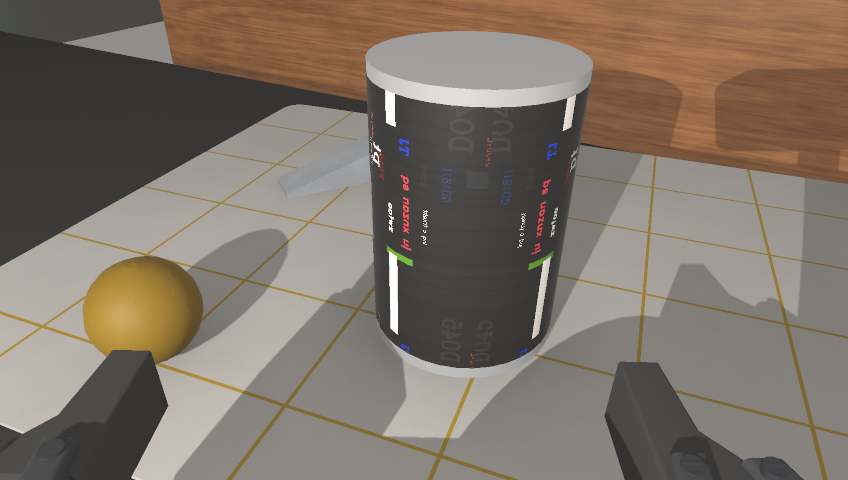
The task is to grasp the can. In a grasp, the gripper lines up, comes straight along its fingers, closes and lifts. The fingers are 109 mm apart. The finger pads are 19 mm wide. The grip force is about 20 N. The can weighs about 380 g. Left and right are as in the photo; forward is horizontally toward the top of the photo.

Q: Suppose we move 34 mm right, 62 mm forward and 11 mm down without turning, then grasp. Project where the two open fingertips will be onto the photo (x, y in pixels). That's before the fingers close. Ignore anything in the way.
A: (337, 271) and (654, 278)

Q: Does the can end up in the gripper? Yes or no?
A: No

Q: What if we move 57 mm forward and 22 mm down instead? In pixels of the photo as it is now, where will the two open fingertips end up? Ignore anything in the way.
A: (238, 305) and (553, 312)

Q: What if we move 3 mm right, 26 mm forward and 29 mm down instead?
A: (223, 385) and (577, 393)

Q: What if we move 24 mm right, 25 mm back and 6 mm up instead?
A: (225, 450) and (774, 463)

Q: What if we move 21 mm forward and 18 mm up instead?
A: (175, 270) and (601, 279)

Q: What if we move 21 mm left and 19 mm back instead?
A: (28, 443) and (537, 456)

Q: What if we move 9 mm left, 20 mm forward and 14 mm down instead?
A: (167, 365) and (551, 374)

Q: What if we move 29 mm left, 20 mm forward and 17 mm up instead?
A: (59, 274) and (486, 284)

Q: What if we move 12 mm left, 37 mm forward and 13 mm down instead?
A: (176, 322) and (529, 330)
